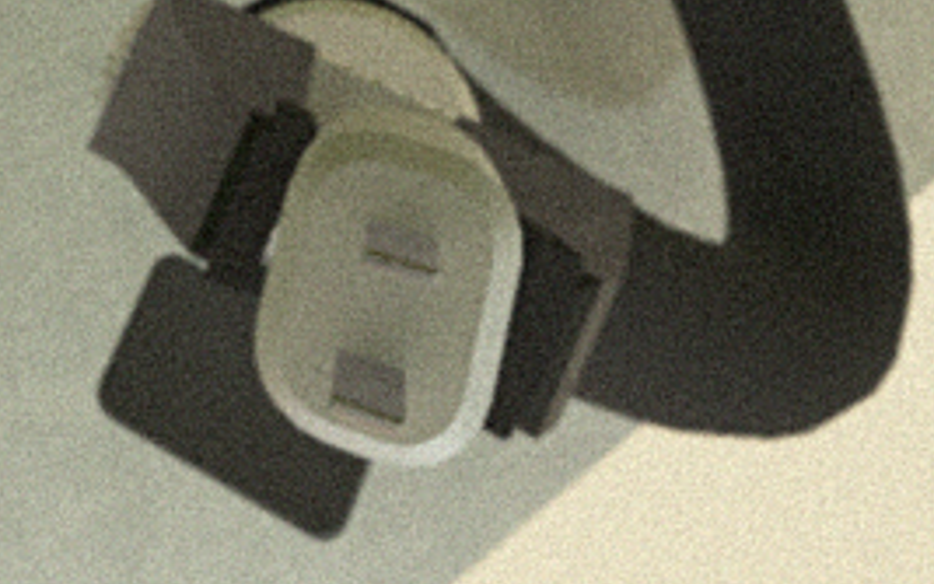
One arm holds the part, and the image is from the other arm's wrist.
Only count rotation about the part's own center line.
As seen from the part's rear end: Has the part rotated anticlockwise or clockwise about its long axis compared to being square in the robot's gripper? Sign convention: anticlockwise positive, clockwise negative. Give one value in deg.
-10.5
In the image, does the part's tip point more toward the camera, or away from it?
Toward
